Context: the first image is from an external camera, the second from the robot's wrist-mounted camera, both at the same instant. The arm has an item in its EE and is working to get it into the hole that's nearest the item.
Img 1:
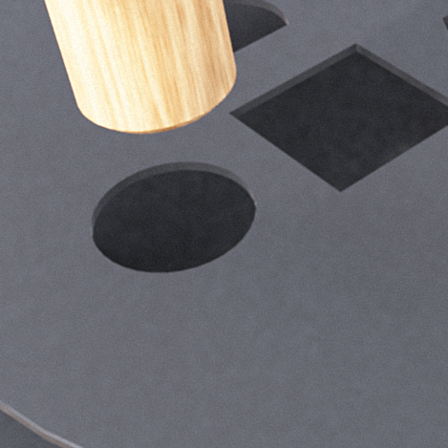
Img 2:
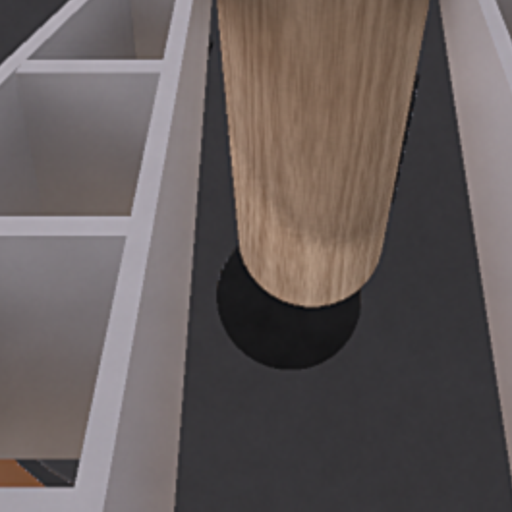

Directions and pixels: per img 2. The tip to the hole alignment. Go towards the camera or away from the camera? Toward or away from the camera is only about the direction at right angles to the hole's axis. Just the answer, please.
Towards

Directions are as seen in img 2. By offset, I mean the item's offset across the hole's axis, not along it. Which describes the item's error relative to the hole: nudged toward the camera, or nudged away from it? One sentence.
It's nudged away from the camera.

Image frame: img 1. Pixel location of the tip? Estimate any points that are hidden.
[159, 93]

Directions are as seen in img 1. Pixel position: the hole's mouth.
[173, 214]

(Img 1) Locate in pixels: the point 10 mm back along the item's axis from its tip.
[146, 40]

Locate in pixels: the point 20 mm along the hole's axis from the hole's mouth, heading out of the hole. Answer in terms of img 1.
[154, 126]

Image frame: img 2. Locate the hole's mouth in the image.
[289, 293]

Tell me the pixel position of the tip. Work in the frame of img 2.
[310, 238]

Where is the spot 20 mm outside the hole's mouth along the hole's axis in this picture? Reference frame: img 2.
[295, 256]

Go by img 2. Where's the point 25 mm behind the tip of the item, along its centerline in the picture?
[313, 177]

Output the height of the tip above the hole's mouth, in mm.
27.4

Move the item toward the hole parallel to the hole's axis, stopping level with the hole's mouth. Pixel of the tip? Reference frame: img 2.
[300, 291]

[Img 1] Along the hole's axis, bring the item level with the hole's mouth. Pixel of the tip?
[185, 216]

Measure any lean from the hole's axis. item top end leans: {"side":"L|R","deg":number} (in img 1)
{"side":"L","deg":2}
